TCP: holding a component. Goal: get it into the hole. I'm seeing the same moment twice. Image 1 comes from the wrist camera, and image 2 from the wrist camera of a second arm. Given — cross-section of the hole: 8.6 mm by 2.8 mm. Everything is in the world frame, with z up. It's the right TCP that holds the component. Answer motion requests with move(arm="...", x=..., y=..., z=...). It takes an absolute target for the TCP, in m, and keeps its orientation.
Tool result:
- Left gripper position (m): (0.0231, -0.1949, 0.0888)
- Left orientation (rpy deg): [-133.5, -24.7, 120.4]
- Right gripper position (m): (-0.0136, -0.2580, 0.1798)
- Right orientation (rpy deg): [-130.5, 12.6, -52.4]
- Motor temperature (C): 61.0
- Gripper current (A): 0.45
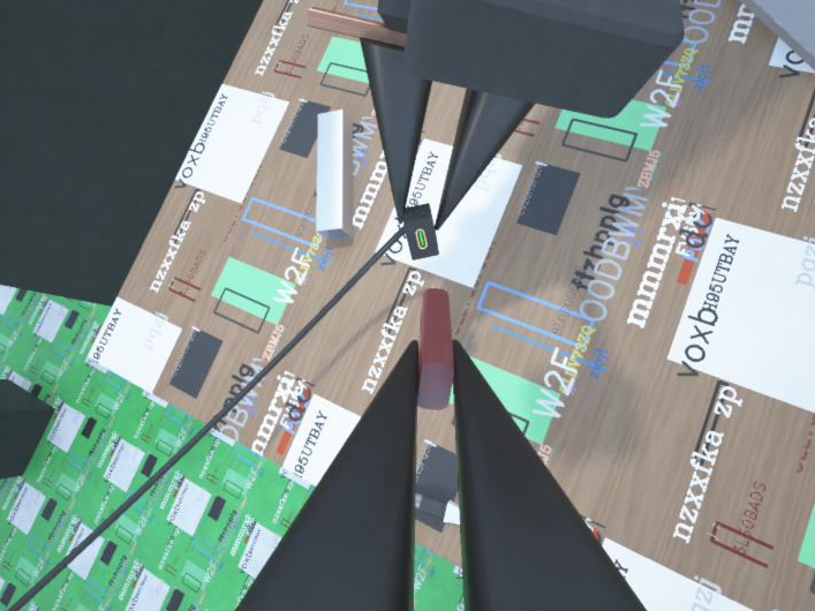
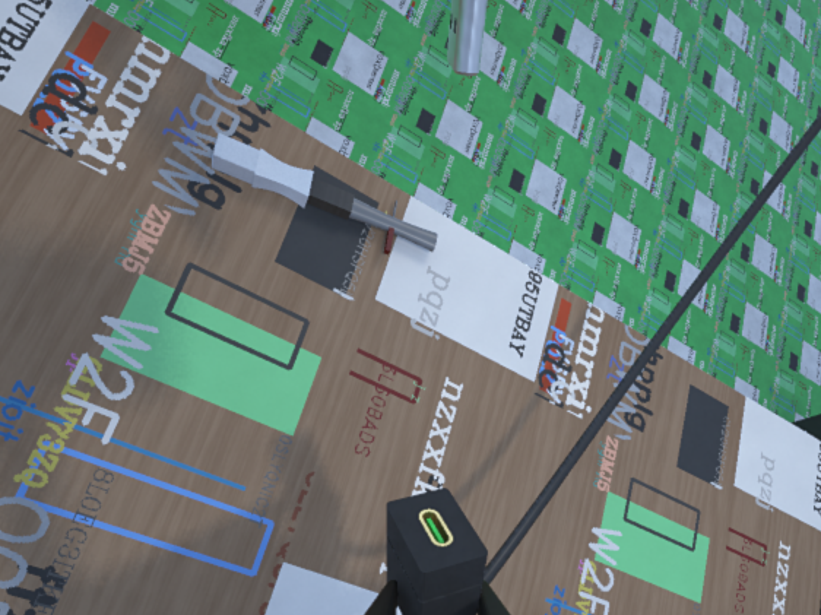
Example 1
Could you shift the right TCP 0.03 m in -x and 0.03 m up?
move(arm="right", x=-0.0436, y=-0.2580, z=0.2098)
